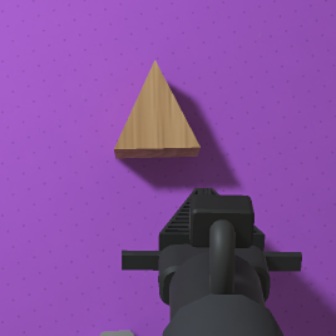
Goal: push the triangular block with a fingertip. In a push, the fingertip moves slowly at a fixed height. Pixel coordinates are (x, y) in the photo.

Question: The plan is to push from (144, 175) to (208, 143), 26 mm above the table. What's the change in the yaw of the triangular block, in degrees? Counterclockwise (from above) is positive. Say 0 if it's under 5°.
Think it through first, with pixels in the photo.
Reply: In the photo, it goes mostly right.
The center of mass is at (156, 124).
The push's line passes below the center of mass.
Pushing right, below the center of mass, turns it counterclockwise.
Answer: 17
